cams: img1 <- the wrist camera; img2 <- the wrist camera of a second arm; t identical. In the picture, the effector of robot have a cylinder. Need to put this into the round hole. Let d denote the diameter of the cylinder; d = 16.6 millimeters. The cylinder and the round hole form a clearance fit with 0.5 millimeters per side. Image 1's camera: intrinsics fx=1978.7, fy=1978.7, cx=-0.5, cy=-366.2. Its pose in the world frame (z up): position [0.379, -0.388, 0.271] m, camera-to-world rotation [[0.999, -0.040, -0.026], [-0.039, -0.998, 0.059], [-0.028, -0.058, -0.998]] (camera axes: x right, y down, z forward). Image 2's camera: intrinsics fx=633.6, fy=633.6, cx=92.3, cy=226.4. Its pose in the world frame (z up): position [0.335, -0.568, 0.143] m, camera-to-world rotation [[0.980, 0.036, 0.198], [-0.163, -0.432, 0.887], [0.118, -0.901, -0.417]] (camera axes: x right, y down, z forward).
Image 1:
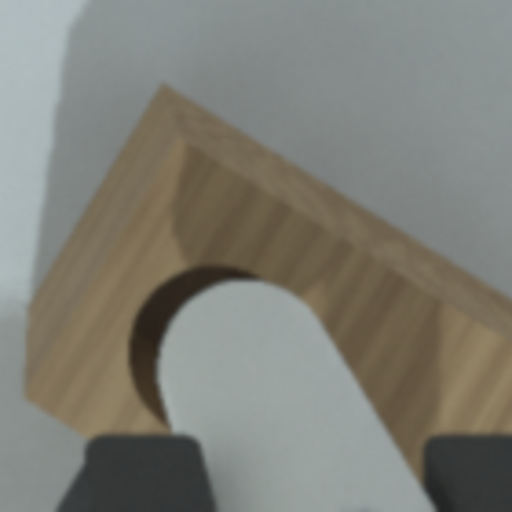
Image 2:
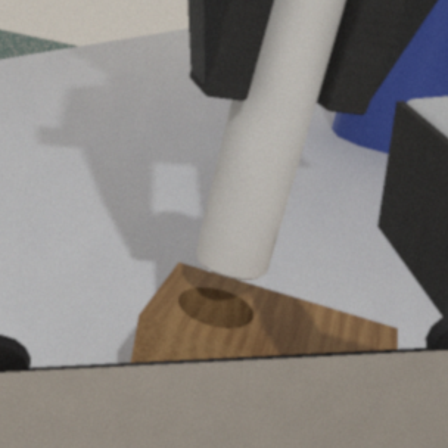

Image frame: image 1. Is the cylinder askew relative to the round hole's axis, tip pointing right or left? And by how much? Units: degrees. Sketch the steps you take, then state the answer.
Tip at (245, 367)
30 mm back along its center line: (292, 476)
If it were straight, that would be at (281, 484)
The difference has a component of 13.4 px right
At about 12.48 px/mm, that's 13.4 / 12.48 = 1.1 mm
Its rear end leans asin(1.1 / 30) = 2° that way, so its tip points left
=> 2 degrees left
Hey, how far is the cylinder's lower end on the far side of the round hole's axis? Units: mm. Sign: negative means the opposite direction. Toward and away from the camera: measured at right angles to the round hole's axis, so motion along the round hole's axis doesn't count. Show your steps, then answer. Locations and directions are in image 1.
Image 1: tip at (245, 367), round hole at (215, 354)
Image 2: tip at (230, 264), round hole at (215, 306)
Let g be the gap along the axis, d the offset away from image 1's camera, and s the offset to the right in image 1
s ≈ 2.4 mm
In image 1 it looks 1.9 mm out along the axis: 0.3 g + 0.96 d - 0.02 s = 1.9
In image 2 it looks 10.3 mm out along the axis: 0.87 g - 0.38 d + 0.32 s = 10.3
Solving: g = 10.4 mm, d = -1.2 mm
=> -1.2
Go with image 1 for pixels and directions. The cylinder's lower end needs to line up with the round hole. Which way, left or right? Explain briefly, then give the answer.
Tip at (245, 367), round hole at (215, 354)
Gap along the axis ≈ 10.5 mm
Pushed straight in, it lands at (235, 335)
Its miss has a component of 24.2 px right
Scale that way ≈ 9.95 px/mm
Offset = 24.2 / 9.95 = 2.4 mm
=> left
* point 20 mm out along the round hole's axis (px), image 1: (233, 421)
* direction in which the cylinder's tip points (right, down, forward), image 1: [0.00, 0.08, 1.00]
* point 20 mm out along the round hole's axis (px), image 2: (233, 229)
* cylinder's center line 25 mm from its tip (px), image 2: (257, 160)
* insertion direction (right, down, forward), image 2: [-0.12, 0.90, 0.42]
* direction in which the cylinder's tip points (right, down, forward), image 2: [-0.15, 0.91, 0.39]
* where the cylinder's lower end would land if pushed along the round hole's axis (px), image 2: (221, 302)
